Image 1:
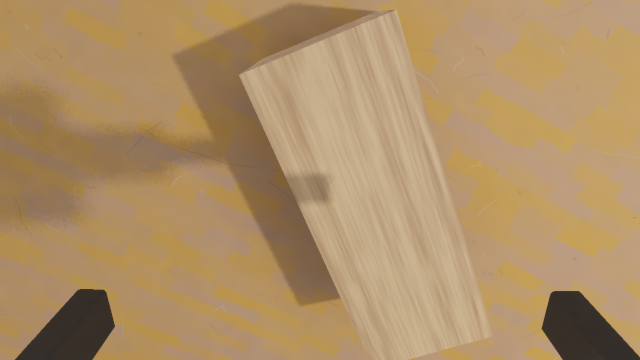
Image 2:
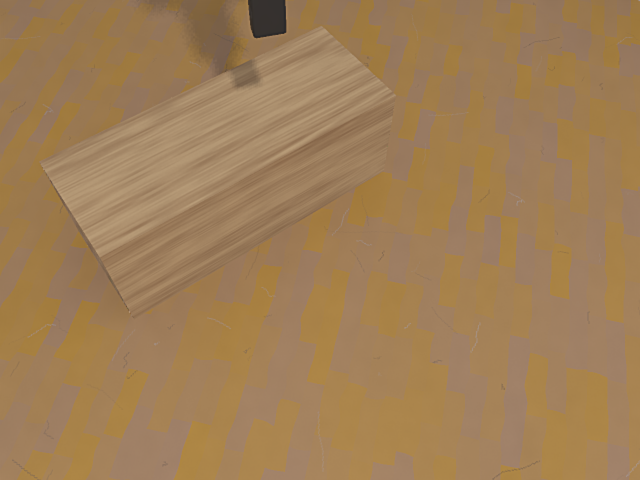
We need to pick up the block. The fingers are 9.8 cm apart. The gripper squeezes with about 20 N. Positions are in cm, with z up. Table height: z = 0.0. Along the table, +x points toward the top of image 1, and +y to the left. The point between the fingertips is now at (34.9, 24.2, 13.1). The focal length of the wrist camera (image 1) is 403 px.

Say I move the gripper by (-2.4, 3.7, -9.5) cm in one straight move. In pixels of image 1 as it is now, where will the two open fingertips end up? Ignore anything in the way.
(143, 212) and (350, 212)

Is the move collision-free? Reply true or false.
false
